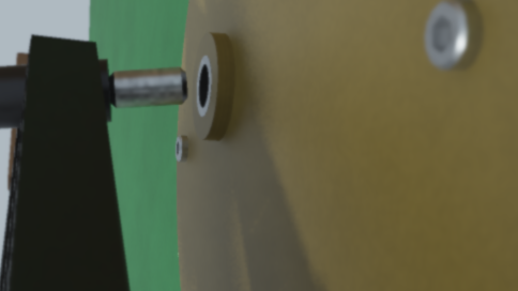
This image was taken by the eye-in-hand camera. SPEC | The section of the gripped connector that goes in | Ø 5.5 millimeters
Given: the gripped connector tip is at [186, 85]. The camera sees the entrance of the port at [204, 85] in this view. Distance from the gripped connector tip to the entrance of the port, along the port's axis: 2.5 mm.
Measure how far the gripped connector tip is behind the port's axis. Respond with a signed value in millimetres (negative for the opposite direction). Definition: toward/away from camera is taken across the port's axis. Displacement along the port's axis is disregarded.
0

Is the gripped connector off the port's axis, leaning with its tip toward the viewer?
Yes

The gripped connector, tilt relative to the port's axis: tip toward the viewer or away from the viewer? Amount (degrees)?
7° toward
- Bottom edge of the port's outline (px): [202, 107]
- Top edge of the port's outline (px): [205, 64]
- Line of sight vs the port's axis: 77°
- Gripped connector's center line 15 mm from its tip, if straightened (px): [82, 78]
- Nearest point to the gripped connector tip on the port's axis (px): [186, 84]
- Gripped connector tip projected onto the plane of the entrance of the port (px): [203, 86]
